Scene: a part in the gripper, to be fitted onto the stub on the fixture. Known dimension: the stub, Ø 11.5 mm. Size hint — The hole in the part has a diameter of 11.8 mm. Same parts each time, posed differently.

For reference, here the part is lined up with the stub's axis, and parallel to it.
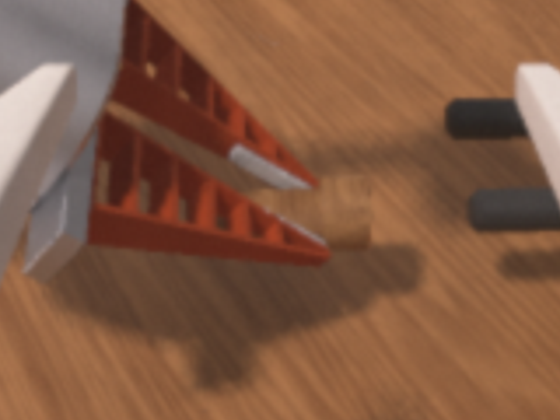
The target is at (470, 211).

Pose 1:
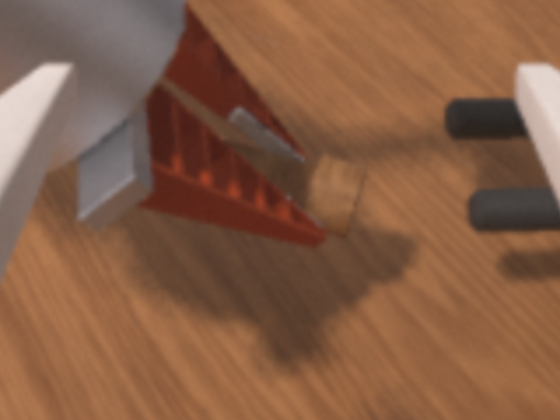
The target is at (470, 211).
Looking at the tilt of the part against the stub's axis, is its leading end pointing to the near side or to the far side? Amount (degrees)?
near side, 9 degrees
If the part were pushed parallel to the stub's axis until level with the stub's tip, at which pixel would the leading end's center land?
(468, 202)
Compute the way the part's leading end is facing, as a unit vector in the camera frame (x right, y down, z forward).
[0.95, 0.29, -0.10]

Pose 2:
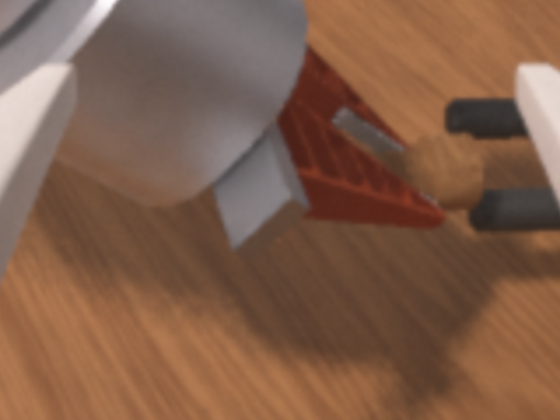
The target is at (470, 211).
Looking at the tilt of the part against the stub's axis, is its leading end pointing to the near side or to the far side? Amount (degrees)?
far side, 13 degrees
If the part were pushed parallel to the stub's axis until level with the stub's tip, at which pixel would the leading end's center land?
(479, 171)
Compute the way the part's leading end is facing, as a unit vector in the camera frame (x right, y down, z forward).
[0.95, -0.04, 0.30]

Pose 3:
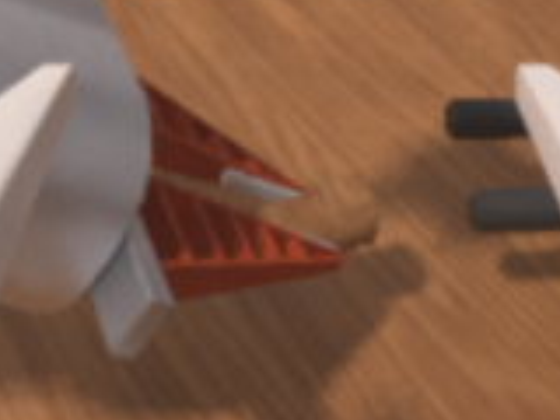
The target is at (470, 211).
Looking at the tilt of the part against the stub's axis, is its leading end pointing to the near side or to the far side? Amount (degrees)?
far side, 12 degrees
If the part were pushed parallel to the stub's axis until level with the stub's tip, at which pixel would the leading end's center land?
(471, 205)
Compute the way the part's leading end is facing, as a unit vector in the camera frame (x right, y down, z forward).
[0.93, -0.20, 0.30]

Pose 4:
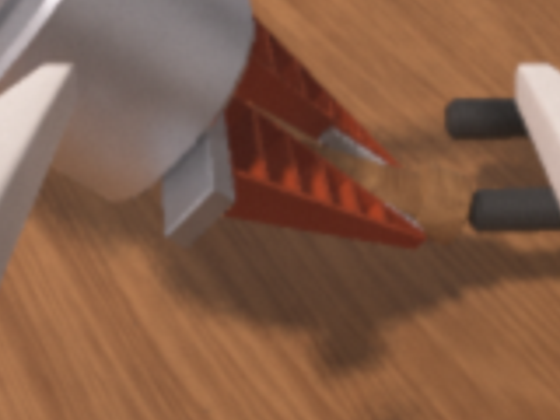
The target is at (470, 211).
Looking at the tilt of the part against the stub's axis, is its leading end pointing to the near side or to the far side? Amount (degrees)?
far side, 8 degrees
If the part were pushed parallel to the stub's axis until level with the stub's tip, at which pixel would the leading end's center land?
(469, 209)
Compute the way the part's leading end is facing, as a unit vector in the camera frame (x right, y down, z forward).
[0.94, 0.30, 0.18]

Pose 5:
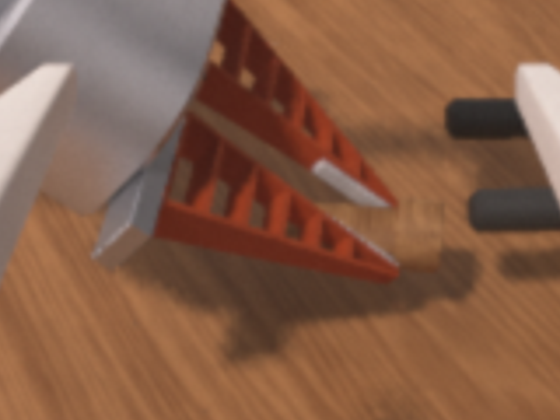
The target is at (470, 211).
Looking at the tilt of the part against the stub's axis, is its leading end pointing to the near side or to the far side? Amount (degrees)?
near side, 7 degrees
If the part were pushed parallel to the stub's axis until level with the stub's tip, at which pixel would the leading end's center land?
(465, 236)
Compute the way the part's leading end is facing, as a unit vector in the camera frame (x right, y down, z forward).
[0.99, 0.10, -0.05]

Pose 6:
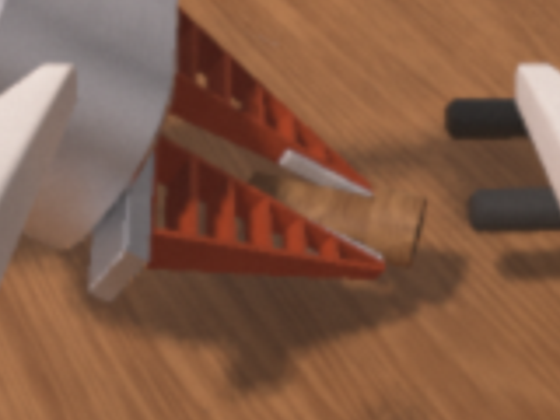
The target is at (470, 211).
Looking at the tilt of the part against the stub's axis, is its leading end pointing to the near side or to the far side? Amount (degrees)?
near side, 15 degrees
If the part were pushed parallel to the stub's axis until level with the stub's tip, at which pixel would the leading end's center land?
(470, 232)
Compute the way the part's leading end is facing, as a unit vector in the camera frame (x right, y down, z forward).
[0.96, 0.22, -0.20]

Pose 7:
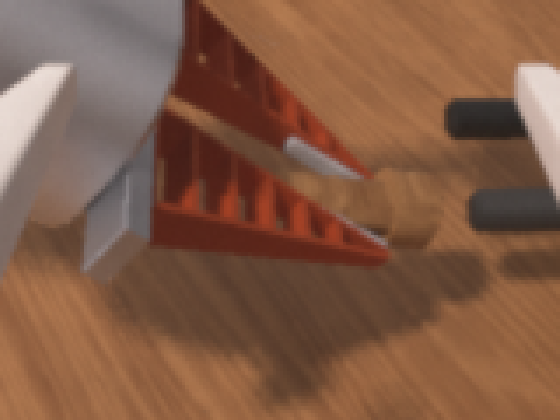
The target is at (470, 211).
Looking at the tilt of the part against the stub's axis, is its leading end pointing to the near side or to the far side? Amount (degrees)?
far side, 19 degrees
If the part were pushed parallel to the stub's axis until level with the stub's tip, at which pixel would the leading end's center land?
(476, 210)
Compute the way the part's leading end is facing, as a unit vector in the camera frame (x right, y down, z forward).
[0.92, 0.14, 0.38]
